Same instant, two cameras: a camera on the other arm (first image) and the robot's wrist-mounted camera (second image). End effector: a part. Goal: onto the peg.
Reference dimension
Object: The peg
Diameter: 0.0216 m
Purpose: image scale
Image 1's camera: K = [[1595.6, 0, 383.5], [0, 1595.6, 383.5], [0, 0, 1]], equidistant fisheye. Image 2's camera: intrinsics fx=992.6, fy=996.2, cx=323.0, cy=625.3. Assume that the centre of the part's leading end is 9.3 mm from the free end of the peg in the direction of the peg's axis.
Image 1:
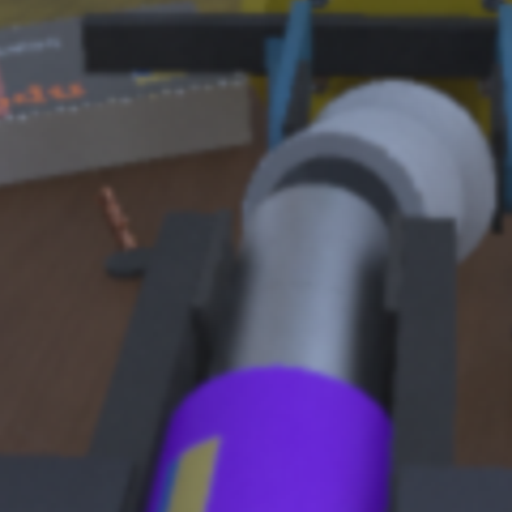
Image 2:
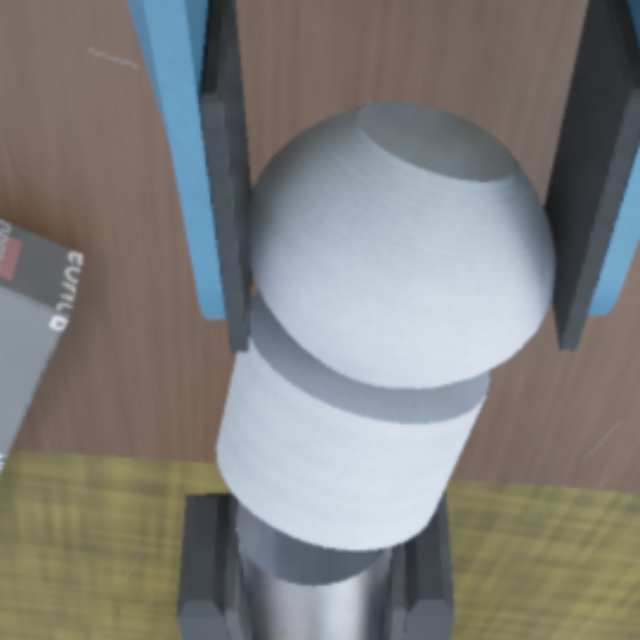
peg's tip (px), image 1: (316, 252)
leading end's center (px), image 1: (334, 228)
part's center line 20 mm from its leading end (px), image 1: (375, 198)
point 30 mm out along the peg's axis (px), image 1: (331, 159)
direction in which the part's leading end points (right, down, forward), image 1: [-0.30, 0.33, -0.90]
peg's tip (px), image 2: (314, 517)
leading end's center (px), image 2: (328, 470)
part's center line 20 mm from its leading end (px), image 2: (372, 337)
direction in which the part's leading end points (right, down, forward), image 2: [-0.25, 0.65, 0.72]
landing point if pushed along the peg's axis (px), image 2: (328, 511)
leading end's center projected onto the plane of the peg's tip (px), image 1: (329, 259)
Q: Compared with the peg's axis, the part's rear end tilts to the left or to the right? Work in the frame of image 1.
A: right
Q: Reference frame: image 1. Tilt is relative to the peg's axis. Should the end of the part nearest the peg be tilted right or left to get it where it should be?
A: right
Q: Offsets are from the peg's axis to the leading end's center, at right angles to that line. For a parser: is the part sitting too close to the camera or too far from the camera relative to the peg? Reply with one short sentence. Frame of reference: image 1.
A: It is too far from the camera.
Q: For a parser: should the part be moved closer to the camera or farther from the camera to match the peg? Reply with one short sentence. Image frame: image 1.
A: It should be moved closer to the camera.
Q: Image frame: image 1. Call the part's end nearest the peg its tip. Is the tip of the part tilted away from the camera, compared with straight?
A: No
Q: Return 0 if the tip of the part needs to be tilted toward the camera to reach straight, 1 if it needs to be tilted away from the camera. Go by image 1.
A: 1
